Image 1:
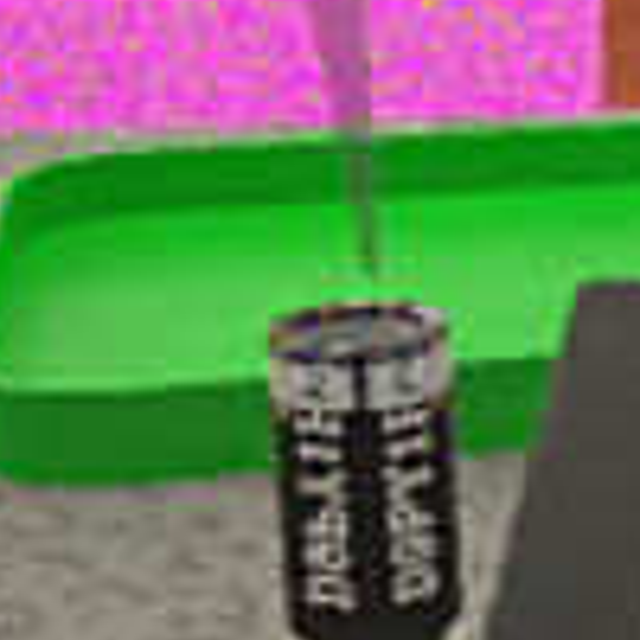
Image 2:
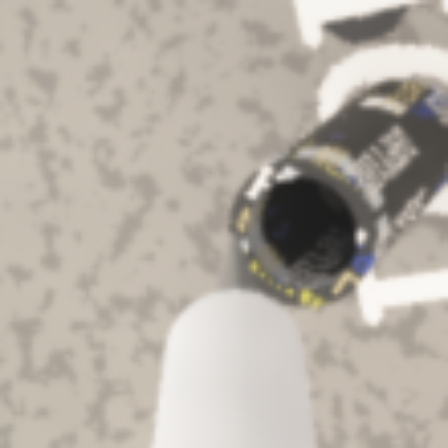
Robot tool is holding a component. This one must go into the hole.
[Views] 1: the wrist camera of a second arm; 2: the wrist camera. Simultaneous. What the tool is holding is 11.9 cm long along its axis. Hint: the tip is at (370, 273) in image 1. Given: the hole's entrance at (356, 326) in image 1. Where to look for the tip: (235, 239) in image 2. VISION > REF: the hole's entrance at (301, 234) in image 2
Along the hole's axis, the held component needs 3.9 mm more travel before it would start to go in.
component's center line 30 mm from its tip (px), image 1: (343, 47)
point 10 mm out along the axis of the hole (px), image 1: (351, 242)
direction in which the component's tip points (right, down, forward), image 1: [-0.04, 0.80, 0.59]
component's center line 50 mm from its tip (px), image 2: (235, 350)
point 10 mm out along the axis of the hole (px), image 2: (279, 254)
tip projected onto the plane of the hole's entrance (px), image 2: (244, 231)
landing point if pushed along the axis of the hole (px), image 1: (372, 305)
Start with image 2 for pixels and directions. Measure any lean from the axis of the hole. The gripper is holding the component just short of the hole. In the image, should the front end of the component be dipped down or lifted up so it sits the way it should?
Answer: up
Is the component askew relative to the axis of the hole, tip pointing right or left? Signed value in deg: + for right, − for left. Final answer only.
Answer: -18.2
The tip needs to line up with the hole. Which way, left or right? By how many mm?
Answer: right, 8.0 mm
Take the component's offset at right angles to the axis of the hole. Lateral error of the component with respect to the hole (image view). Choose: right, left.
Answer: Left
